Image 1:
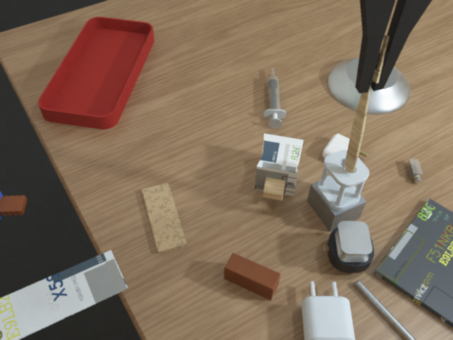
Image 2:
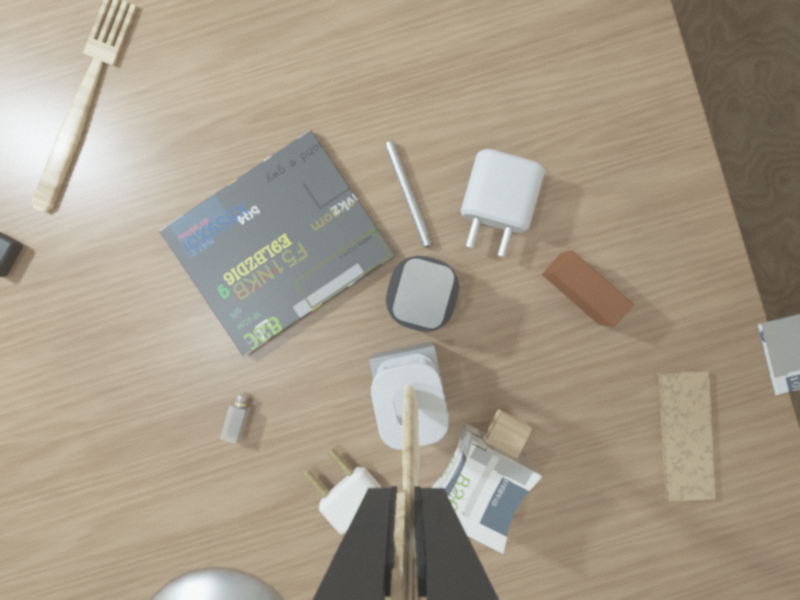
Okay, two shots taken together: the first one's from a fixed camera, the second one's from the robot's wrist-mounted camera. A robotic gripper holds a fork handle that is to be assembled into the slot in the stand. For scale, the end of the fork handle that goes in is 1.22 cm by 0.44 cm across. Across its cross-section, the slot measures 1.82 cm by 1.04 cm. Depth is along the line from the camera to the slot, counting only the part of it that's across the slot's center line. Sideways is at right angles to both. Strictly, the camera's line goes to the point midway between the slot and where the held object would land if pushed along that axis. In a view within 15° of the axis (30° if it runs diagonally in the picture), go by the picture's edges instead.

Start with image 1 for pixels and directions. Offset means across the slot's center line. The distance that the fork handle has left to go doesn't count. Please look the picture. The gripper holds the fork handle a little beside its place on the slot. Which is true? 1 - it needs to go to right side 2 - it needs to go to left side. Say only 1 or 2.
2
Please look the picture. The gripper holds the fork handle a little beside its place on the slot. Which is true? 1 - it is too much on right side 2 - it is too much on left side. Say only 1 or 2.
1
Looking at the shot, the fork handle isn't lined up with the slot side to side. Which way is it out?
Right
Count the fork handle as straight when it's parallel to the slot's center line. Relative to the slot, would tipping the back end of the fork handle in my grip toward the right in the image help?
Yes
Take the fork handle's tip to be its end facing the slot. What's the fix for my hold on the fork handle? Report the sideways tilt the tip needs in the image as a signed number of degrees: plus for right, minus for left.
-4°
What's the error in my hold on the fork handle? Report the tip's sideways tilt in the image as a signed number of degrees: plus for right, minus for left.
4°
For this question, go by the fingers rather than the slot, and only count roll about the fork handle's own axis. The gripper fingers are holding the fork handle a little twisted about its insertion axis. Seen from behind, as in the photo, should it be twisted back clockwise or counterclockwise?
Clockwise
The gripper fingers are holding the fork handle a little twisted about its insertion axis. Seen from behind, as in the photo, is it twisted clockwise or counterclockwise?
Counterclockwise
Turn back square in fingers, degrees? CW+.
+13°
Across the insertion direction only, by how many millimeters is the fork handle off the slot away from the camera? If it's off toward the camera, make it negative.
-6.5 mm
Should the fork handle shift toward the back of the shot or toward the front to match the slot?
Toward the back
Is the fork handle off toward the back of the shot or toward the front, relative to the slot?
Toward the front
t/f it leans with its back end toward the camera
false
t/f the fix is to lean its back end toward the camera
true
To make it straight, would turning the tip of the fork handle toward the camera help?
No
